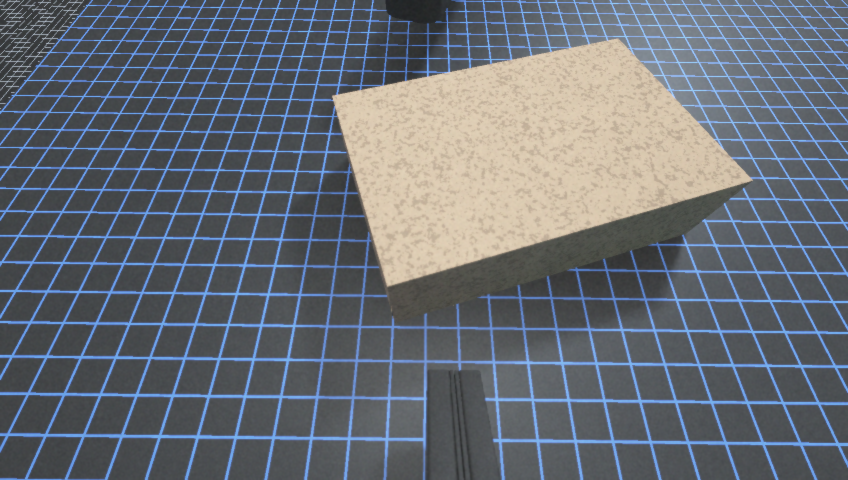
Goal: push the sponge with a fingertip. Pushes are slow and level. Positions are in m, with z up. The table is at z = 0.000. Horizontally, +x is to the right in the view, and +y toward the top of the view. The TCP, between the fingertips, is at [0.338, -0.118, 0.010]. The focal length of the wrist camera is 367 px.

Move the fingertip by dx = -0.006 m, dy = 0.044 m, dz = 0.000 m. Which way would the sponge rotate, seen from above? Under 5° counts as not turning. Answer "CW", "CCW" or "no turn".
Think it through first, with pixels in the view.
The push goes from [451, 406] to [425, 240].
In the view, it goes mostly up.
The center of mass is at [516, 167]. Projected to the push's height, it's at [514, 175].
The push's line passes left of the center of mass.
Pushing up, left of the center of mass, turns it clockwise.
Answer: CW
